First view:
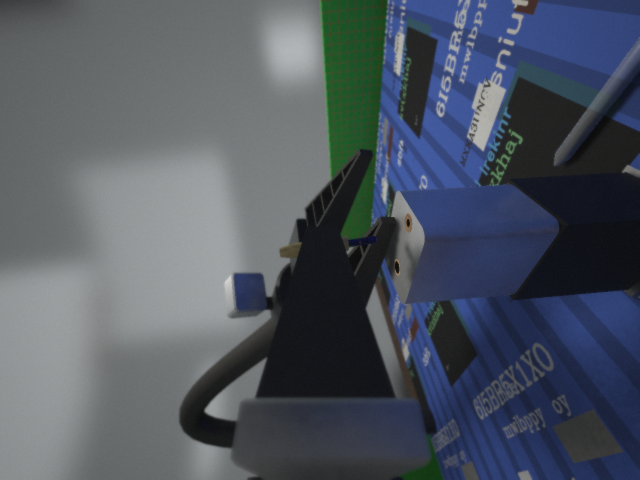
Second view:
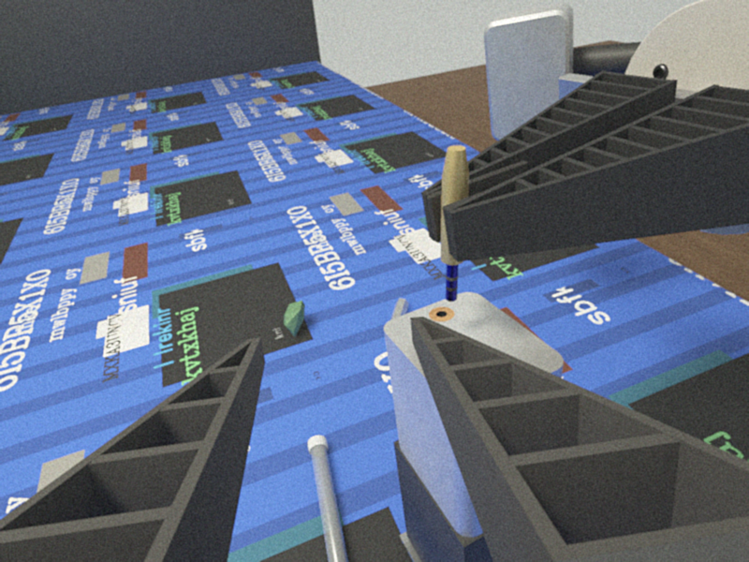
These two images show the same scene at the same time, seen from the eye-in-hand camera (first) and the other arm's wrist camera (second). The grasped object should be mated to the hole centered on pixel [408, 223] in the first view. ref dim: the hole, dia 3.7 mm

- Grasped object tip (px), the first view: [376, 239]
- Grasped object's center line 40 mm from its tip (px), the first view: [292, 251]
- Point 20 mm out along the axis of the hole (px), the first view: [364, 226]
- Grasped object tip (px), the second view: [451, 299]
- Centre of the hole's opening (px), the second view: [441, 314]
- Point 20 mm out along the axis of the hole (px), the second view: [438, 261]
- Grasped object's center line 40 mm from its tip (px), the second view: [455, 170]
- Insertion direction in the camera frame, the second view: [0.12, 0.85, 0.52]
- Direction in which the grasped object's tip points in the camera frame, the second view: [0.06, 0.84, 0.53]
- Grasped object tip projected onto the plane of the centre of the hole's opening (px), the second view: [452, 333]
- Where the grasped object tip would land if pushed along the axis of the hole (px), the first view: [401, 237]

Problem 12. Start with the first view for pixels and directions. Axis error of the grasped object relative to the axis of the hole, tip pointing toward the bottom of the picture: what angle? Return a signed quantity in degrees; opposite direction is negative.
-4

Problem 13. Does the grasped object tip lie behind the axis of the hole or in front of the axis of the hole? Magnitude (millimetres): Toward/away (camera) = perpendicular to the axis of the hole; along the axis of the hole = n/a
Behind, 9 mm

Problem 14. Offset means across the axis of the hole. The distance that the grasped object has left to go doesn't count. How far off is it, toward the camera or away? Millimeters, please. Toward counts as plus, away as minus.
-9 mm

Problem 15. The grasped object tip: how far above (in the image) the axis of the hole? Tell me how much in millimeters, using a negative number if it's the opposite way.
-6
